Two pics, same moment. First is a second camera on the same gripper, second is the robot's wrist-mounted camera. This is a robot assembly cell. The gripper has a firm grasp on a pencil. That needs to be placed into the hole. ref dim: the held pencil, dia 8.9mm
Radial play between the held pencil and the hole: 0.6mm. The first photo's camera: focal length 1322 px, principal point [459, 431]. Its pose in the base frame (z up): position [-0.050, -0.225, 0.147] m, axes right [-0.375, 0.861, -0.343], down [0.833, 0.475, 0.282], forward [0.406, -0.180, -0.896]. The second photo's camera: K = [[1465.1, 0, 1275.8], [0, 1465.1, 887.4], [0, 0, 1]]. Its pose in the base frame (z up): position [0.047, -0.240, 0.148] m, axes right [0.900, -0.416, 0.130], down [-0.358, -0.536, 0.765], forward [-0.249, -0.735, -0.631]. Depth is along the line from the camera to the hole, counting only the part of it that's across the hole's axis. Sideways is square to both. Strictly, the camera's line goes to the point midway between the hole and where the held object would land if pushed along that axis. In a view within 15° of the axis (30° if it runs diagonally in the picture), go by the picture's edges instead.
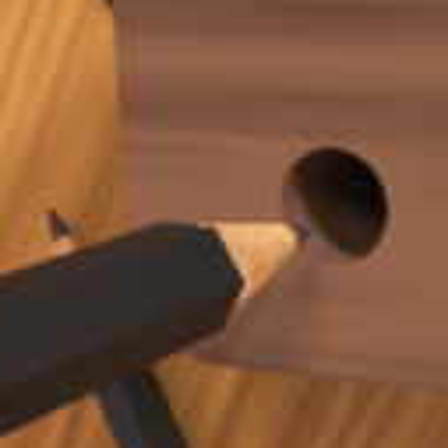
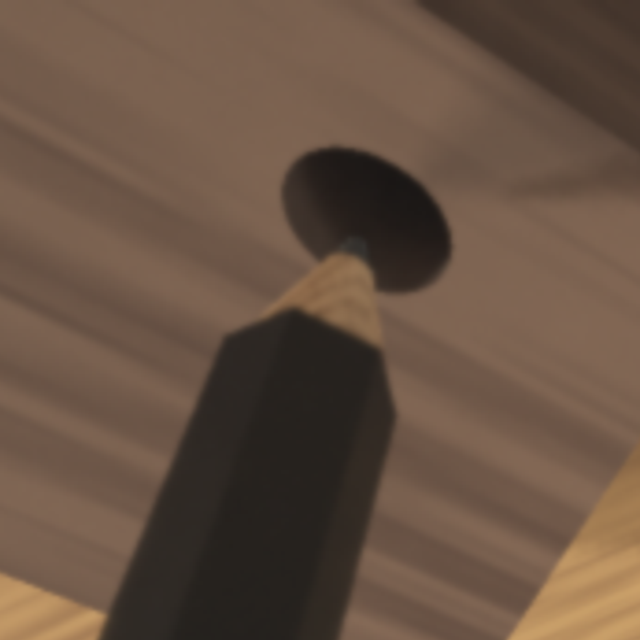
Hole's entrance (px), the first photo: [333, 206]
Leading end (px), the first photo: [307, 230]
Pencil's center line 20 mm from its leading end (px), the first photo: [161, 289]
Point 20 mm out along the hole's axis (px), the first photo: [214, 242]
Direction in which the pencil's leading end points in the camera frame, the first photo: [0.41, -0.34, 0.85]
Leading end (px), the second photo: [358, 243]
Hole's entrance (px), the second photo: [368, 223]
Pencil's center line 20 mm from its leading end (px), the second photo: [301, 412]
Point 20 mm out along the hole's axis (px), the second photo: [279, 386]
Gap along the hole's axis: 4.8 mm
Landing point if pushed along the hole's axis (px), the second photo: [377, 208]
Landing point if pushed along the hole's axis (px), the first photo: [332, 222]
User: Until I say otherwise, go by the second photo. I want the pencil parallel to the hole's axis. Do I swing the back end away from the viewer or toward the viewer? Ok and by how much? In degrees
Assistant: 4 degrees away
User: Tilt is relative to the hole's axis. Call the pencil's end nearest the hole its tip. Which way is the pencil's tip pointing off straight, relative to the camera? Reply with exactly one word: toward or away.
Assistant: away
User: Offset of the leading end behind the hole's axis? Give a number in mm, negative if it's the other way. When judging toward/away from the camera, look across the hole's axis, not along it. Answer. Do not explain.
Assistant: -1.3
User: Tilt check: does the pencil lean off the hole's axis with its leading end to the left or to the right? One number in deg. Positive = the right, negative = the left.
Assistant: -4
